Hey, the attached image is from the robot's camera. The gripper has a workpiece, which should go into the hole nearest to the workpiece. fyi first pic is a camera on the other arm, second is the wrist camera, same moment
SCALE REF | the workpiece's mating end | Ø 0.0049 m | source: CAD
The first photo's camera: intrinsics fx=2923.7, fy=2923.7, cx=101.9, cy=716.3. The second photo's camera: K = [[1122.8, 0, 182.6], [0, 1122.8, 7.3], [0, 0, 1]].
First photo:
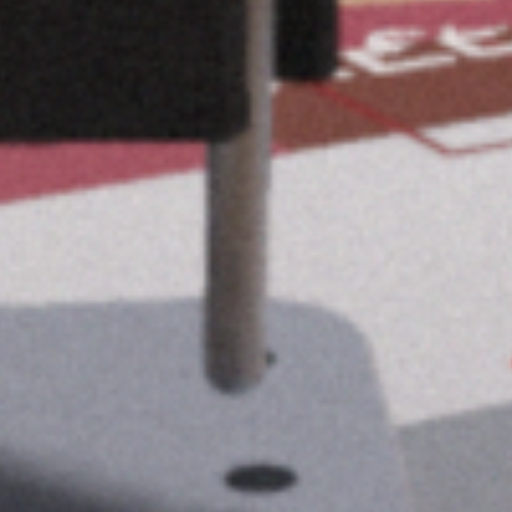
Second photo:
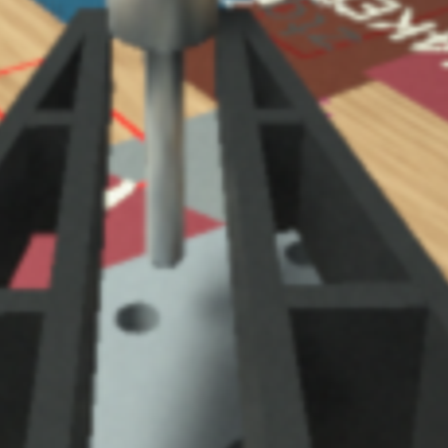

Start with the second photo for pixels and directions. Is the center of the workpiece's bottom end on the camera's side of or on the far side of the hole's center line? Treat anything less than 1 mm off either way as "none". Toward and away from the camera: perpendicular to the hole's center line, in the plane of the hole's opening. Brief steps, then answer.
The second photo: tip at (166, 265), hole at (137, 318)
The first photo: tip at (233, 392), hole at (260, 478)
Let g be the gap along the axis, d the offset away from the second photo's camera, and s the offset to the right in the second photo
s ≈ 3.8 mm
In the second photo it looks 6.2 mm out along the axis: 0.76 g + 0.65 d - 0.01 s = 6.2
In the first photo it looks 6.7 mm out along the axis: 0.92 g - 0.16 d - 0.36 s = 6.7
Solving: g = 8.7 mm, d = -0.5 mm
=> none

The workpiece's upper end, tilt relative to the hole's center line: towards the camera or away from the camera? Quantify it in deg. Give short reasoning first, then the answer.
If it were straight, the workpiece would be seen about 52° from end-on
It's seen about 54° from end-on
Its upper end leans 54 - 52 = 2° away from the camera, so its tip points towards the camera
=> 2° away
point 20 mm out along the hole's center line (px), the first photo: (257, 237)
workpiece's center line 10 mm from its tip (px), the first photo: (236, 269)
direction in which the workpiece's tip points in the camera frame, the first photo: [0.01, 0.88, 0.48]
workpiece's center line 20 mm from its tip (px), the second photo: (164, 126)
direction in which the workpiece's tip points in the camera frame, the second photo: [0.00, 0.92, 0.40]
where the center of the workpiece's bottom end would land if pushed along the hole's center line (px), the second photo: (166, 319)
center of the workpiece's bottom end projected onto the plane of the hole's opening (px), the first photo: (235, 495)

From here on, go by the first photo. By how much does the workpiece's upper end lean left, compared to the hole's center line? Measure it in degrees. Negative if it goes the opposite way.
-2

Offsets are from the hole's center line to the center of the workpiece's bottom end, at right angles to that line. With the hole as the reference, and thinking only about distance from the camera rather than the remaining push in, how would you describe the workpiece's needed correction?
Further from the camera

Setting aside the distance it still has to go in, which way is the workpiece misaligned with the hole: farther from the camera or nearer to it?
Nearer
